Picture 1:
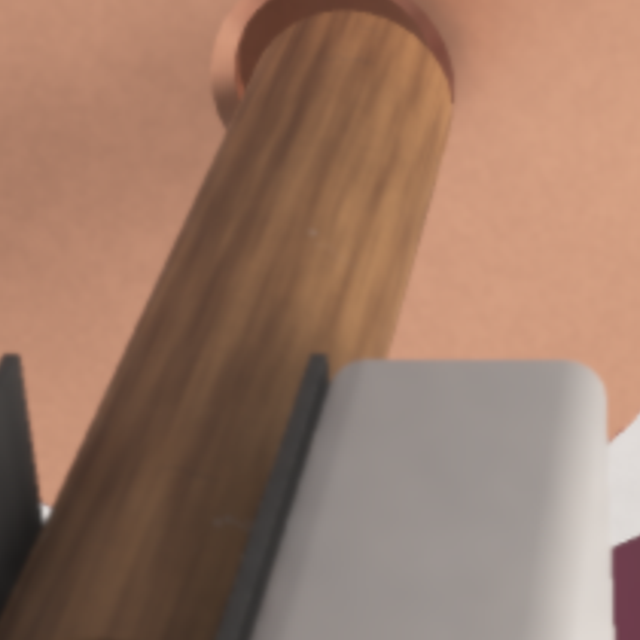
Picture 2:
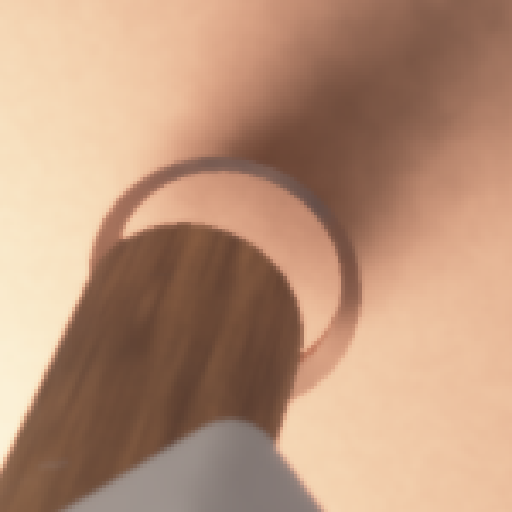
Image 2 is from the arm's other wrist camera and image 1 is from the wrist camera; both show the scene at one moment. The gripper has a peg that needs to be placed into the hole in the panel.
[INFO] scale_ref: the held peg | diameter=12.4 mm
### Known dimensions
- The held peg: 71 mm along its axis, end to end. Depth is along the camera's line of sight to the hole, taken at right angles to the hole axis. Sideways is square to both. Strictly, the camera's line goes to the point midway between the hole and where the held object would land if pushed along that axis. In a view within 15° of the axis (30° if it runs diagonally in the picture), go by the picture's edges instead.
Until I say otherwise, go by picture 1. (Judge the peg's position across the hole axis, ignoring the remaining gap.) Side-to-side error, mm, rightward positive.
1.6 mm

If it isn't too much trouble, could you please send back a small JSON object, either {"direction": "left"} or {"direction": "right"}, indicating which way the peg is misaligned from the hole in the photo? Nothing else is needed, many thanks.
{"direction": "right"}
